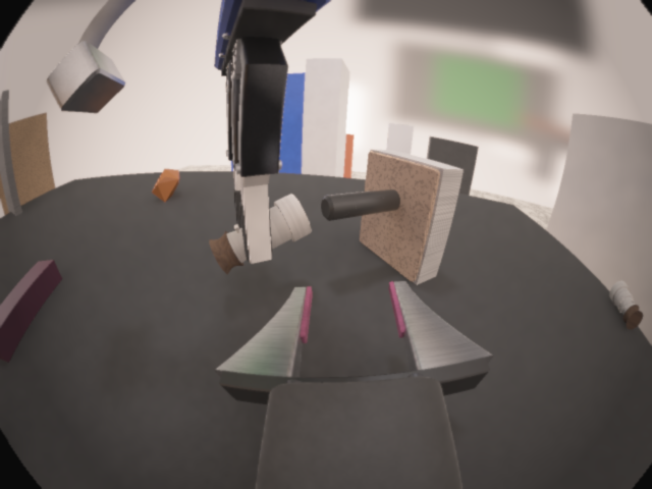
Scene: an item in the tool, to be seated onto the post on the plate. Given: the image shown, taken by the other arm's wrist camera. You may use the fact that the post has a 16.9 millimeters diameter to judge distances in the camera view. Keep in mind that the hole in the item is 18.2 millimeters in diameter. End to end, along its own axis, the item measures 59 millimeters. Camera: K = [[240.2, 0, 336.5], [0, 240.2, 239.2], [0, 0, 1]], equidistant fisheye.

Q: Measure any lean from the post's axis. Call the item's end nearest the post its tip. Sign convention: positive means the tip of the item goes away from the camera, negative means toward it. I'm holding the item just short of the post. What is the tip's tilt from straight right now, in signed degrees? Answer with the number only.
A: -8
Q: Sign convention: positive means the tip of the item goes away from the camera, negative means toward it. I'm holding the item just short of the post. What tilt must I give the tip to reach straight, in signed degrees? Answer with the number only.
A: 8
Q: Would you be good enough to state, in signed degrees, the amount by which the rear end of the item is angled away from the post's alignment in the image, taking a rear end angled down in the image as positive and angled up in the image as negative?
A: +18°
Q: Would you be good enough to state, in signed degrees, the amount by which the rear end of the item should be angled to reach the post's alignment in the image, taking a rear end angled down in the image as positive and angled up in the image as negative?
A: -18°
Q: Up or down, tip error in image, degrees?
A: Up 18°
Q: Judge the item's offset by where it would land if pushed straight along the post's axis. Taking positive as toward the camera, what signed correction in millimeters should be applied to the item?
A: +5.0 mm
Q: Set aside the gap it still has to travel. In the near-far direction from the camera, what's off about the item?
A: It's too far from the camera.
